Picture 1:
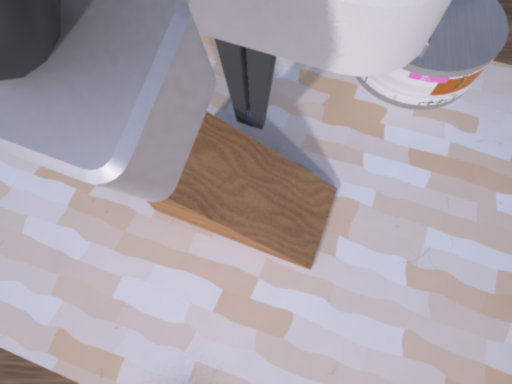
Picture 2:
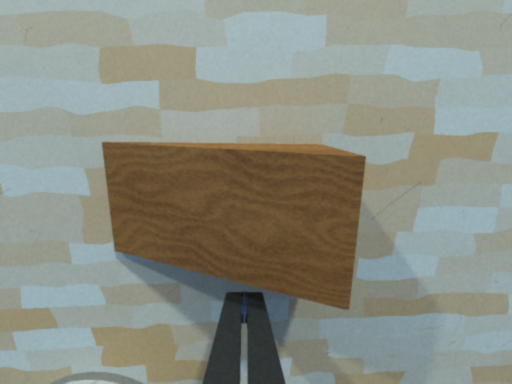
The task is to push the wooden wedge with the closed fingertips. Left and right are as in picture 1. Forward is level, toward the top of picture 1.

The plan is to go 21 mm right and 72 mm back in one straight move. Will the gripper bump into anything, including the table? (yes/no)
yes
